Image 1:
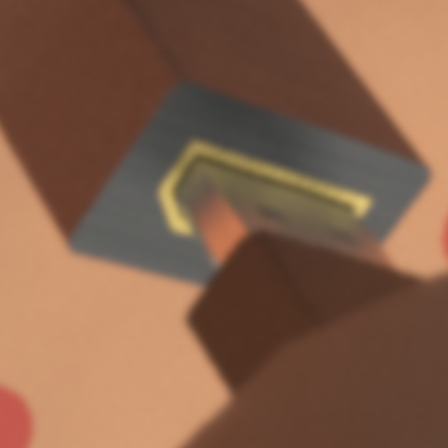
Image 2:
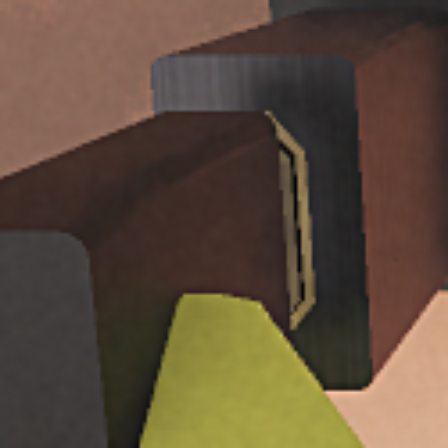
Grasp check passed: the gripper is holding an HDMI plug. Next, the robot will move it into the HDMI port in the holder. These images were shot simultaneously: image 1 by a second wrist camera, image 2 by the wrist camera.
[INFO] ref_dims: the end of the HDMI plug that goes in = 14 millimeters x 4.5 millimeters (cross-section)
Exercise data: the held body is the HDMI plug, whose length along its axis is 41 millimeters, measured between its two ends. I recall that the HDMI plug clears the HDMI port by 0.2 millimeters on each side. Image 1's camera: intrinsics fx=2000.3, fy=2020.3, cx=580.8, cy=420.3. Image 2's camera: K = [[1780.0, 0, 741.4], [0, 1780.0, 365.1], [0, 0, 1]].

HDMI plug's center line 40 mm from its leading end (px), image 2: (40, 394)
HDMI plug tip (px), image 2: (263, 229)
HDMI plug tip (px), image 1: (259, 210)
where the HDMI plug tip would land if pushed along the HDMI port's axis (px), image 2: (264, 229)
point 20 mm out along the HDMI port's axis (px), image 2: (174, 294)
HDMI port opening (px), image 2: (263, 227)
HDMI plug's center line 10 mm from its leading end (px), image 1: (327, 310)
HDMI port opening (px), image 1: (259, 209)
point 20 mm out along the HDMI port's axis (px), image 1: (400, 417)
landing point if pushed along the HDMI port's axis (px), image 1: (258, 208)
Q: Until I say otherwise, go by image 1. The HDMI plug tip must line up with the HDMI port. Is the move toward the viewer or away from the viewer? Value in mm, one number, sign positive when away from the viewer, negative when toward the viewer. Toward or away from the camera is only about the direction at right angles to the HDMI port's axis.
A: +0.1
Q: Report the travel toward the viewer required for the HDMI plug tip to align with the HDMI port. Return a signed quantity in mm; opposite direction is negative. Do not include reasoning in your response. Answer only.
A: -0.1
